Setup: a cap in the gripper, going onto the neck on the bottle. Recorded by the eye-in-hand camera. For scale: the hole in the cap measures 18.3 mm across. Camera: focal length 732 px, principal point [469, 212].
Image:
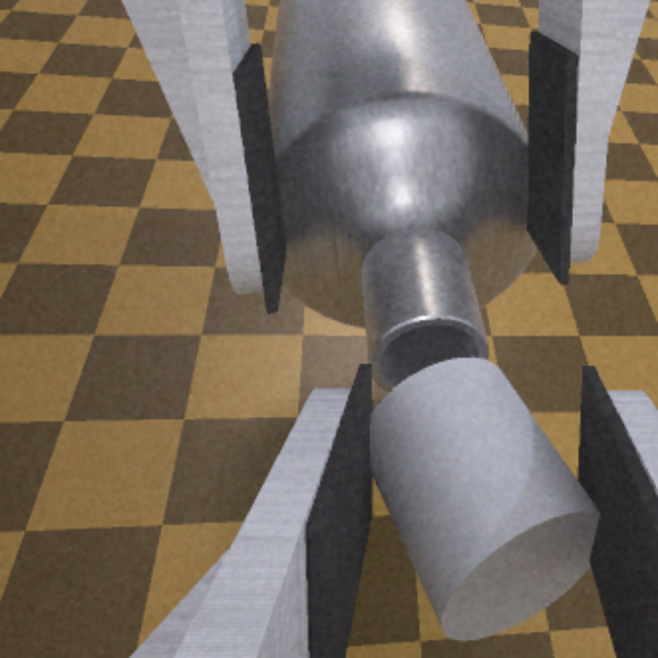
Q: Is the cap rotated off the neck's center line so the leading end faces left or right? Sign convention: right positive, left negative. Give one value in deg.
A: -17
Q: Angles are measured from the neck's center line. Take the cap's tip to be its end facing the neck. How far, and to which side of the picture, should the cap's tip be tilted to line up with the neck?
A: 17° to the right
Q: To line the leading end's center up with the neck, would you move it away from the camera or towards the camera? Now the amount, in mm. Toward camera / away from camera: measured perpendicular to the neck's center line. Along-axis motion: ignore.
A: towards, 3.0 mm
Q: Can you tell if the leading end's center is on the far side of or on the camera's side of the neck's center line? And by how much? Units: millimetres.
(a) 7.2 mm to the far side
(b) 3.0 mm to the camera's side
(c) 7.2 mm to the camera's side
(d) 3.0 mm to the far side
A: d
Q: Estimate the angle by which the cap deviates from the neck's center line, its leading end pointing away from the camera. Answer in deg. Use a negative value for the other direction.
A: -3
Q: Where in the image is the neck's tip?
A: [430, 361]
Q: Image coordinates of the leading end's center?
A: [435, 415]
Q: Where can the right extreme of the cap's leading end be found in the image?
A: [504, 383]
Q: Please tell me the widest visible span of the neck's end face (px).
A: 122 px
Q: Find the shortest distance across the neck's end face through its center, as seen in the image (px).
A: 83 px
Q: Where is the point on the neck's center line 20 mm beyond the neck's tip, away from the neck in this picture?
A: [450, 485]
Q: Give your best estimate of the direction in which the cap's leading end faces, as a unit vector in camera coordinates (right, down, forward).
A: [-0.46, -0.54, 0.71]
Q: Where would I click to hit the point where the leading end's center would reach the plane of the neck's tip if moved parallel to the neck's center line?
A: [429, 376]
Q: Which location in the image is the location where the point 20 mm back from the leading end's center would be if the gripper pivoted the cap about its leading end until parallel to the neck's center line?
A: [458, 557]
